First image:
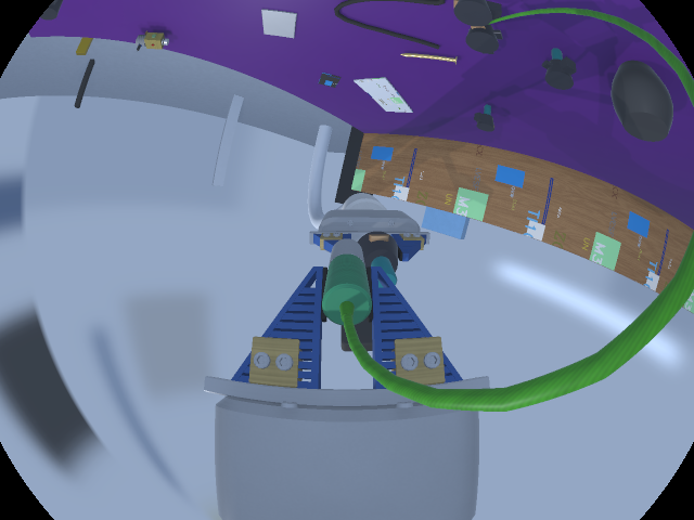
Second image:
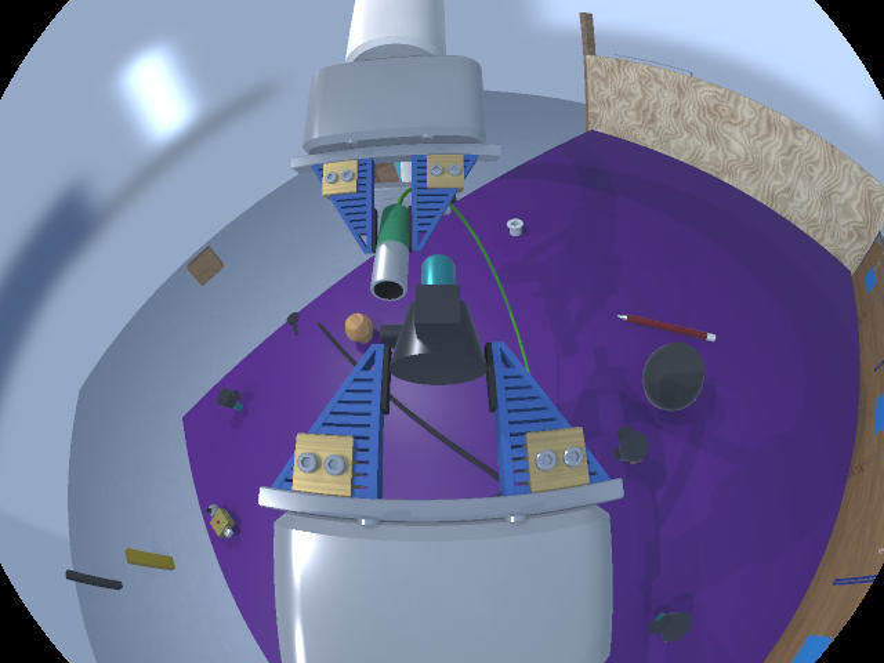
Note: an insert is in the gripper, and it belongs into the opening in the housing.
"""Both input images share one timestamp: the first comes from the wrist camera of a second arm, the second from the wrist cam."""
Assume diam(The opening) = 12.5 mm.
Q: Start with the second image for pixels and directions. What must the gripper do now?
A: Swing the insert's back end 3.8° nearer to the camera, pivoting on its tip. Shift the insert 19.0 mm to the left and 18.3 mm further from the camera. Then slide it straight in.
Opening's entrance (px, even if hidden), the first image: [346, 253]
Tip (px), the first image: [386, 282]
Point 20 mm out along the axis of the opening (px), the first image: [346, 242]
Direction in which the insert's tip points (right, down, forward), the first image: [0.02, 0.41, -0.91]
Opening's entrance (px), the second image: [388, 290]
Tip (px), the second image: [438, 263]
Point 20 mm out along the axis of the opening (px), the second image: [385, 332]
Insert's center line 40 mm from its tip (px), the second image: [438, 366]
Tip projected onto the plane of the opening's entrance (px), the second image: [438, 262]
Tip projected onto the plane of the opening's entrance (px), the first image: [386, 282]
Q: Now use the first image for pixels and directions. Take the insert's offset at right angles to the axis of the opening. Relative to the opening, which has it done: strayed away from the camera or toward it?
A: away
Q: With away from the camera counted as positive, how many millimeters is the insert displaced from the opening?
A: 20.3 mm
